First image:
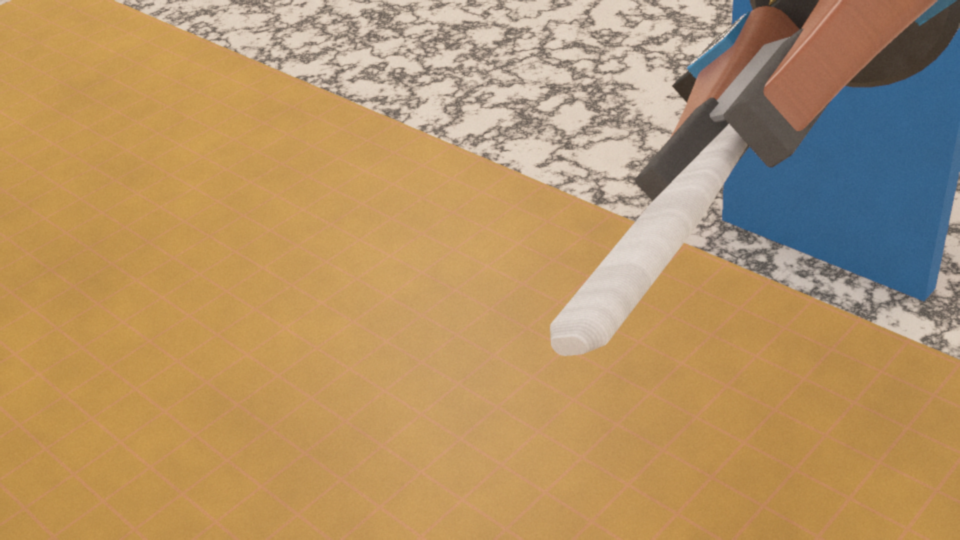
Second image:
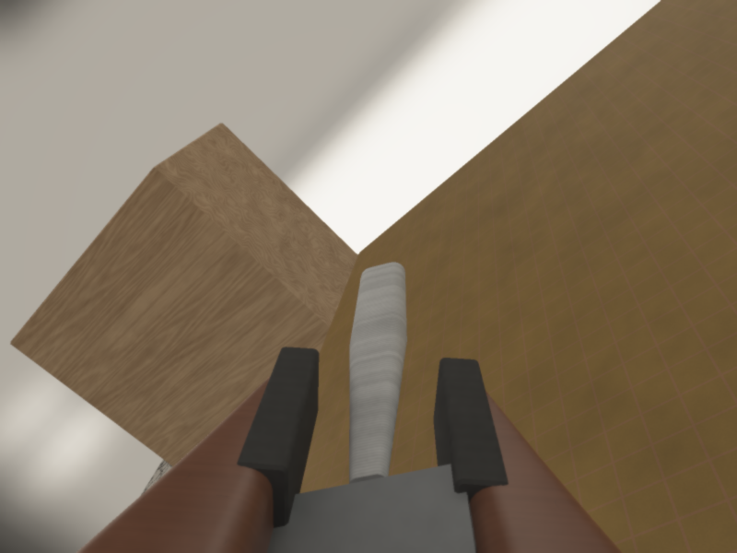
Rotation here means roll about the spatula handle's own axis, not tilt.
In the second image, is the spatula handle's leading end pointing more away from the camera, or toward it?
away

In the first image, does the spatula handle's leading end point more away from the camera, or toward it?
toward

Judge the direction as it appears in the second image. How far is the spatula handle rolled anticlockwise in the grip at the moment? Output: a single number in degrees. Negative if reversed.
19
